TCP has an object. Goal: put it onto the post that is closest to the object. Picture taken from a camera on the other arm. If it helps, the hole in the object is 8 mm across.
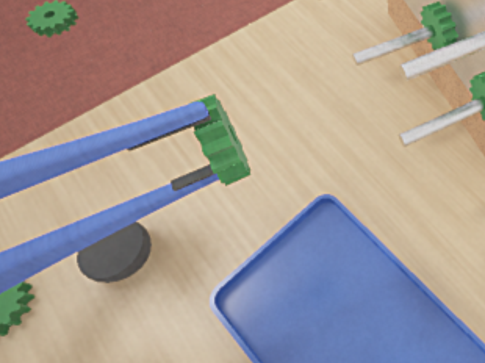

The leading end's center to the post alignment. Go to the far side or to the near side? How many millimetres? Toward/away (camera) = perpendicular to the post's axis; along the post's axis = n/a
Unclear from this view: somewhere between 5 mm to the near side and 5 mm to the far side. A closer look or another angle would help.
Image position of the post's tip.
(402, 73)
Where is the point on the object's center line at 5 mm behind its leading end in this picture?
(219, 140)
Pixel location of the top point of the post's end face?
(399, 64)
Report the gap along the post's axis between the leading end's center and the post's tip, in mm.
69 mm
